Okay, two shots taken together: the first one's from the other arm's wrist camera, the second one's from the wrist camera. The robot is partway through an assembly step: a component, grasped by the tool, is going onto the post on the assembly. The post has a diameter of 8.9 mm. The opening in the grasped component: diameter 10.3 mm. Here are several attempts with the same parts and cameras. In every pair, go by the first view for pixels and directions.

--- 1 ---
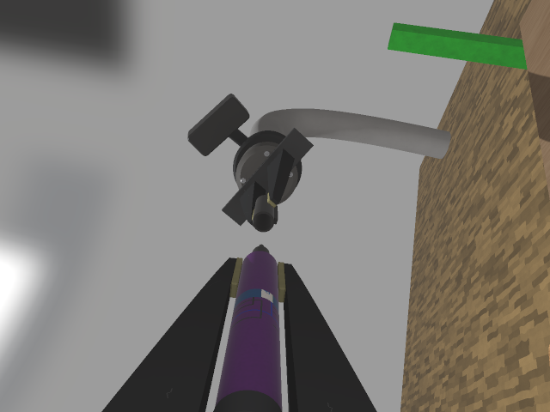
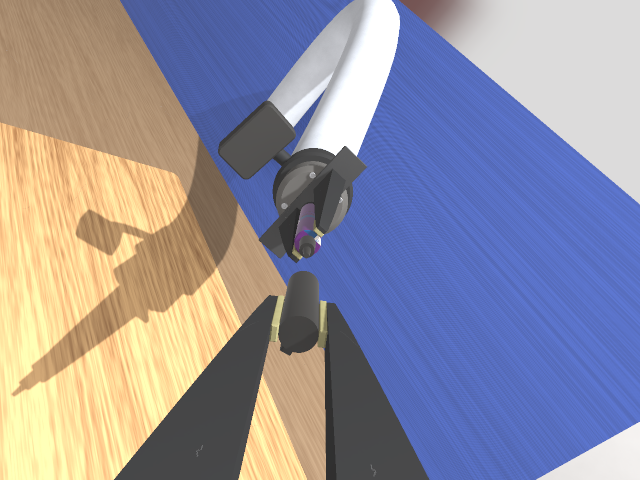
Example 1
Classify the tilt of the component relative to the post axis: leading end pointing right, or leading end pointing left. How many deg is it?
0°

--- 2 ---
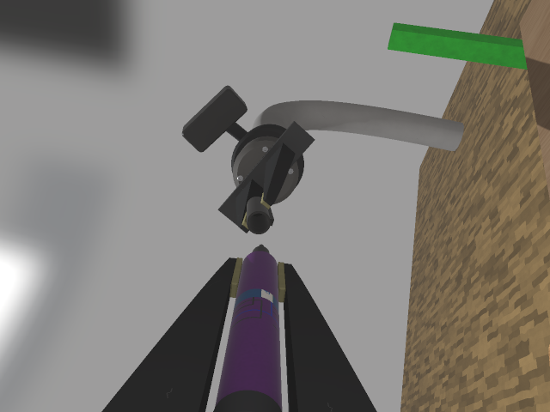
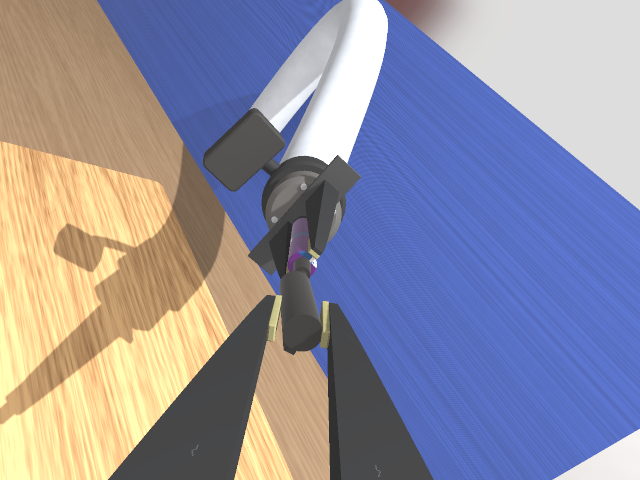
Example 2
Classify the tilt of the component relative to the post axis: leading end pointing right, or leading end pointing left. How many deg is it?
3° right

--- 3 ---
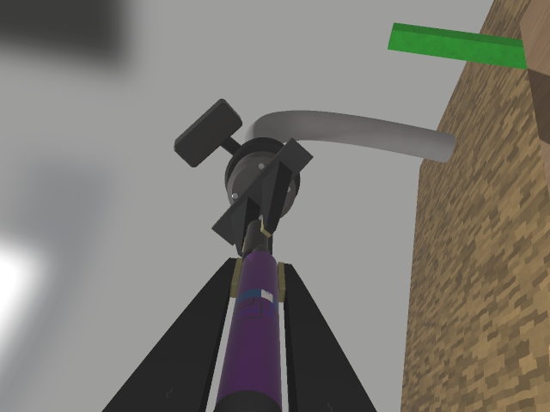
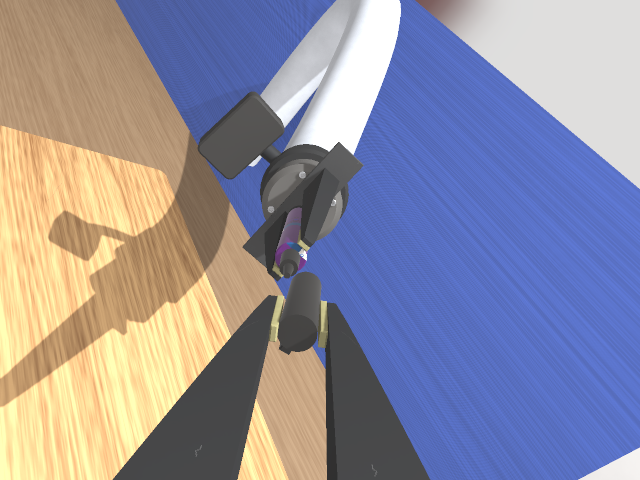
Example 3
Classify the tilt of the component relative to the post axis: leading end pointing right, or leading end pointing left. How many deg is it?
0°
